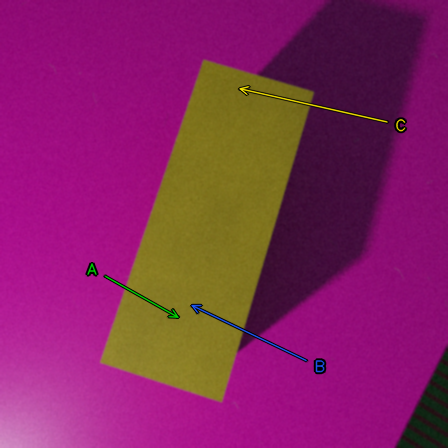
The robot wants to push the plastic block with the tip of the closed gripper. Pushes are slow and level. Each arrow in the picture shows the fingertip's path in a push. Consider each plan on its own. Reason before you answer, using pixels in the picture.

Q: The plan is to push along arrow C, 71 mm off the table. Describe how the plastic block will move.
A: Center of mass: (214, 232)
Path: (387, 121) to (240, 88)
Looking along the push, its line passes 64 mm right of the center of mass.
Pushing on the right turns it counterclockwise.
Answer: It slides, and turns counterclockwise by about 25° (seen from above).

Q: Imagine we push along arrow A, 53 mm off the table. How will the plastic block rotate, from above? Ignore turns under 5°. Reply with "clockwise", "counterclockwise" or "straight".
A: Center of mass: (214, 232)
Path: (105, 276) to (177, 317)
Looking along the push, its line passes 45 mm right of the center of mass.
Pushing on the right turns it counterclockwise.
Answer: counterclockwise
